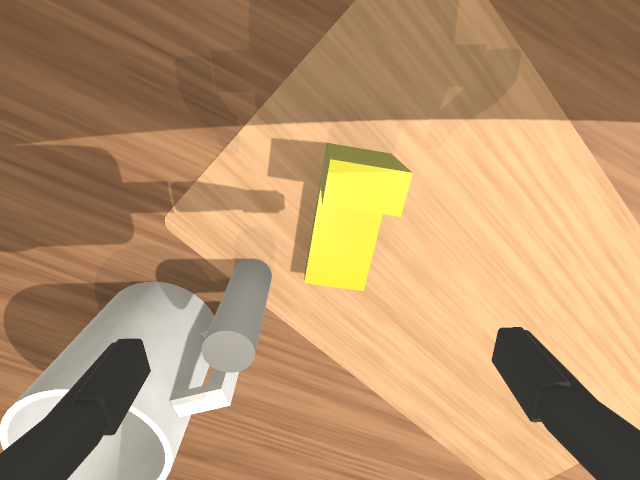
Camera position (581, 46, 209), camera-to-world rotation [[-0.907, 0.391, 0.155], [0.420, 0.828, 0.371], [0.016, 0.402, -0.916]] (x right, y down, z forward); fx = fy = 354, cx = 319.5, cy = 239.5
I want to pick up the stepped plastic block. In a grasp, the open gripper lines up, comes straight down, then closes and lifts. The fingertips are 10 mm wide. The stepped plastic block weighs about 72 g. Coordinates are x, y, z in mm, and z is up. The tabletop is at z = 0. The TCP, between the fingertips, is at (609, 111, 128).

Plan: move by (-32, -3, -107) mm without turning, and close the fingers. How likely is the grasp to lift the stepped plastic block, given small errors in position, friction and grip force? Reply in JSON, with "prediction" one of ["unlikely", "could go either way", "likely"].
{"prediction": "could go either way"}
